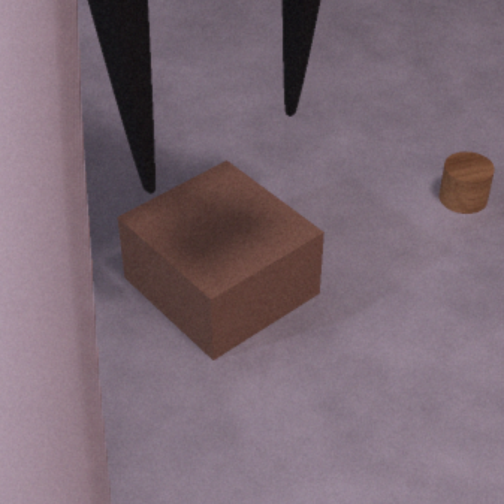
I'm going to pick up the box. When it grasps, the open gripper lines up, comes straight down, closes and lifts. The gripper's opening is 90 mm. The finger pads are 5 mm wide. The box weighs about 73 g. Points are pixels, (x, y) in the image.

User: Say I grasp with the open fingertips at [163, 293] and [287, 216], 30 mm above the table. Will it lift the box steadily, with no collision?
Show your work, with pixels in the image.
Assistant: Way in: clear.
The fingers overlap it by 17 mm from their tips.
Width at the pads: 76 mm
Once gripped, the pads press on it head-on.
Weight: about 73 g
Center of mass: [220, 256], 7 mm horizontally from the middle of where it's gripped
The pads can hold that.
Answer: Yes
